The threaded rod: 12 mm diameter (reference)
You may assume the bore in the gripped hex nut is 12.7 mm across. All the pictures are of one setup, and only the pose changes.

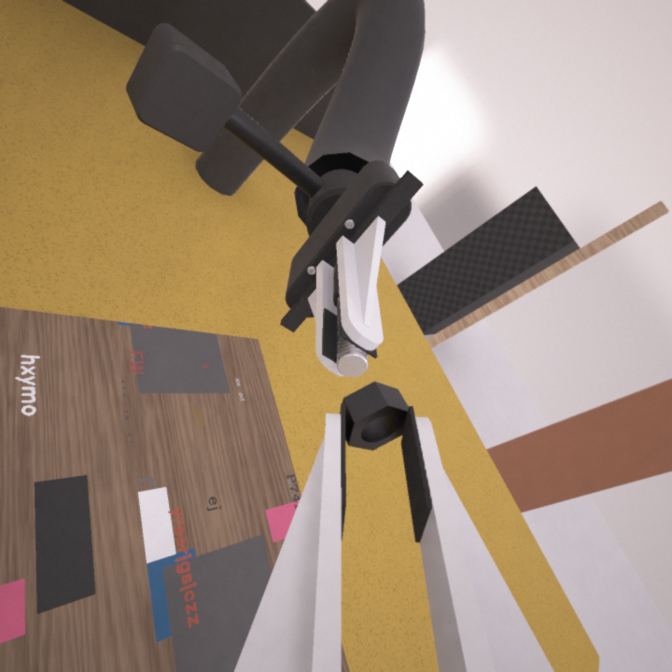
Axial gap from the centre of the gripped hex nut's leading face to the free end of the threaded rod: 21.9 mm

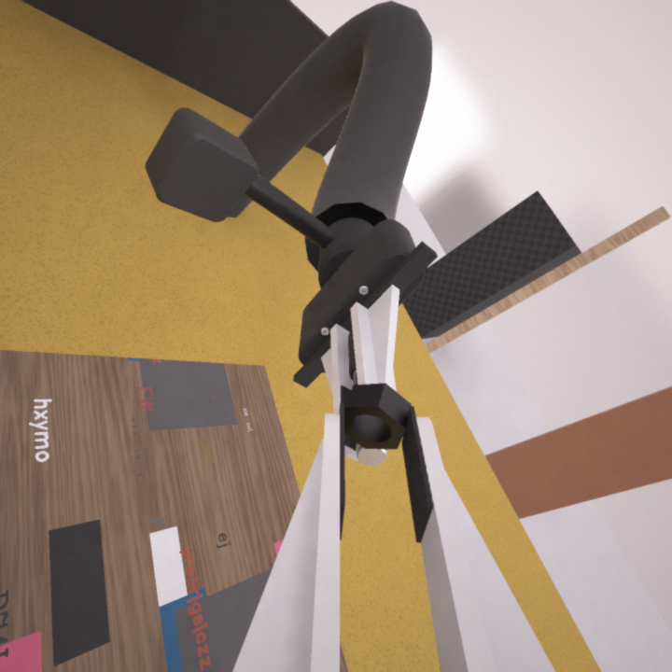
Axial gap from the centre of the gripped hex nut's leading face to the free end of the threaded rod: 3.3 mm
